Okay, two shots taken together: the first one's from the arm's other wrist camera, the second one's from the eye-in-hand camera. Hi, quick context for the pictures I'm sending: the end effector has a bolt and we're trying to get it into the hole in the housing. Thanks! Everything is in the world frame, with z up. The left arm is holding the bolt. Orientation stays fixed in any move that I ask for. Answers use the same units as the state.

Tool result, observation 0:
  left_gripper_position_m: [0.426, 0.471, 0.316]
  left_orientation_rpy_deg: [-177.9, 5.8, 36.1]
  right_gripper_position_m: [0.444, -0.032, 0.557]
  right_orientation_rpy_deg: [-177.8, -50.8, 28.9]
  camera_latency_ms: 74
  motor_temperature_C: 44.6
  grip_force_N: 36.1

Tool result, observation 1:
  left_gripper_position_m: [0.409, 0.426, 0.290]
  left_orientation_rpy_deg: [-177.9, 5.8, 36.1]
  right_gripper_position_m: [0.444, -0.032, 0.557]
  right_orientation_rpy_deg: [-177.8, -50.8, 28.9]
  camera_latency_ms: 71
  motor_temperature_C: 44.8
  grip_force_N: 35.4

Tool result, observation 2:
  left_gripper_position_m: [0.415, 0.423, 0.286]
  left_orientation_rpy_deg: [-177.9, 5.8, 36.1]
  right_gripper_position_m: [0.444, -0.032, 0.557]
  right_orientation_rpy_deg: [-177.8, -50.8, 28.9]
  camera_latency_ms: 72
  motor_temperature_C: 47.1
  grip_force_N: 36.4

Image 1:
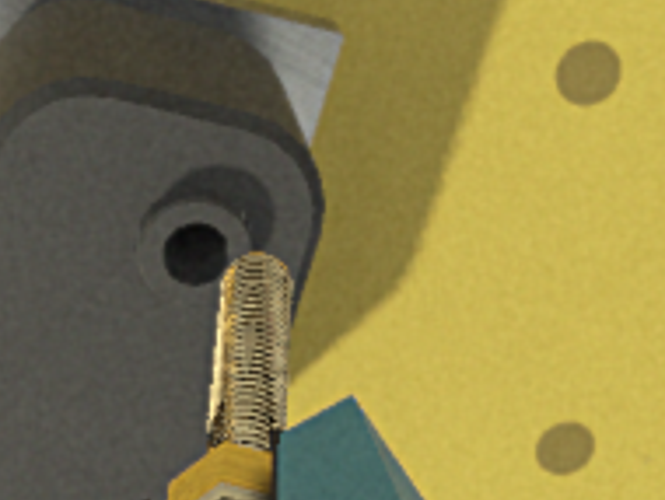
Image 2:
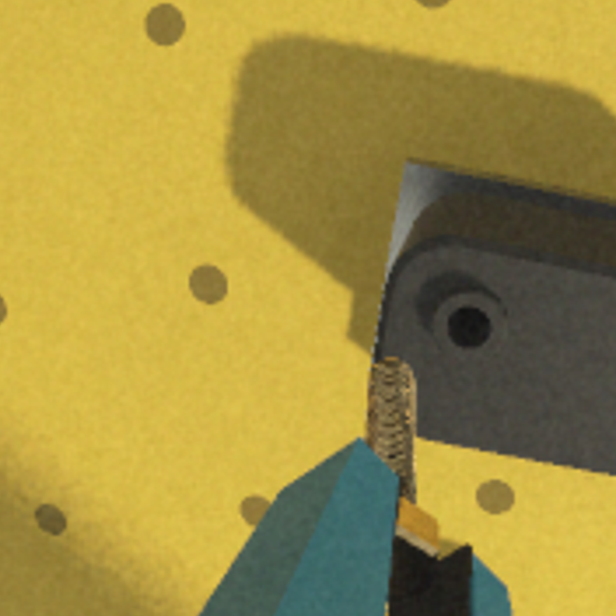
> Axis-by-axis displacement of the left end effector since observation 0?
[-0.011, -0.048, -0.030]

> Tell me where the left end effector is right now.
[0.415, 0.423, 0.286]
